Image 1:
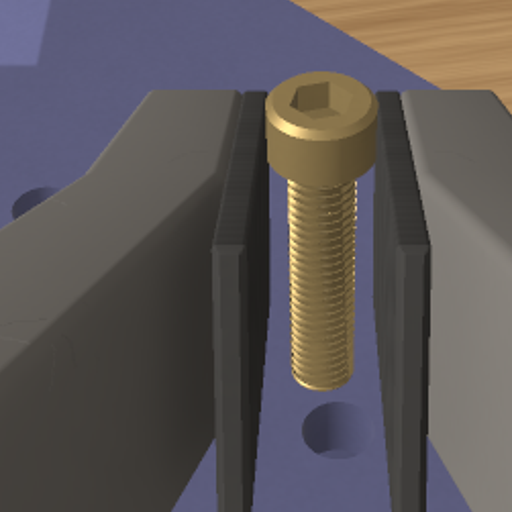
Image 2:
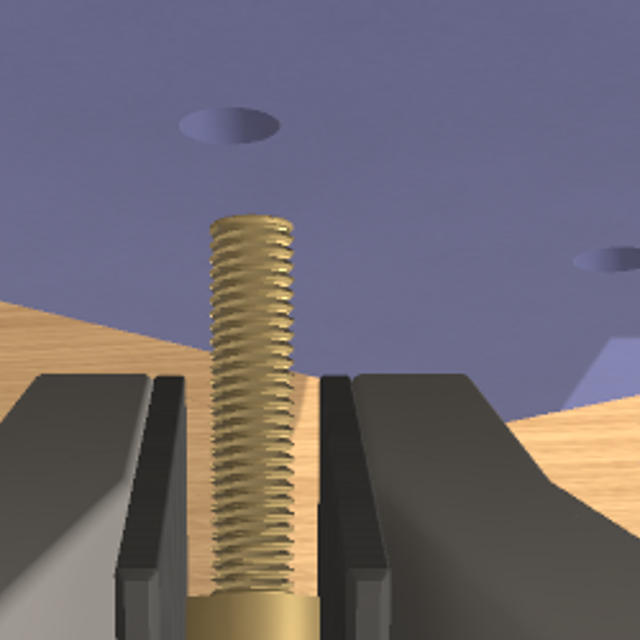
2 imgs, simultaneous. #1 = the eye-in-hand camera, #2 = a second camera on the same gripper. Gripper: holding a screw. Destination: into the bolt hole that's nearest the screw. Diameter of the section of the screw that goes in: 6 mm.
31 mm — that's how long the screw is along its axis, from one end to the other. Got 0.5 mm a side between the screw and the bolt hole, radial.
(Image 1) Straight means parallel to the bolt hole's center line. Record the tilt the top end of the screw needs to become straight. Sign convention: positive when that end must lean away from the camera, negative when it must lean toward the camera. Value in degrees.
-4°
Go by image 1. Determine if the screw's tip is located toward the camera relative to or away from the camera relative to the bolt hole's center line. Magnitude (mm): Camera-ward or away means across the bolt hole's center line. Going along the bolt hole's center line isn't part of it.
2.1 mm away
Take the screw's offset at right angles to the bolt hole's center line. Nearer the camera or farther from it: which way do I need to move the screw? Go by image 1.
Nearer the camera.
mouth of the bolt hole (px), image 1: (338, 430)
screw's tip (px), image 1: (322, 370)
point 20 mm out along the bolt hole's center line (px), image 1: (339, 286)
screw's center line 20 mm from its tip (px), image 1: (321, 206)
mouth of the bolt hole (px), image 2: (229, 126)
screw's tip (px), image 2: (251, 224)
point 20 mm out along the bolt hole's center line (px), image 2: (229, 409)
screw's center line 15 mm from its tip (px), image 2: (252, 438)
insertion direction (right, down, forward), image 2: [0.00, -0.99, 0.17]
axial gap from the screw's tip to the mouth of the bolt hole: 6.3 mm
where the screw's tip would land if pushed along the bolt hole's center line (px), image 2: (251, 137)
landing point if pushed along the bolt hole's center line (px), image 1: (322, 413)
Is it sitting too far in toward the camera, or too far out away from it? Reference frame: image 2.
Too far out away from it
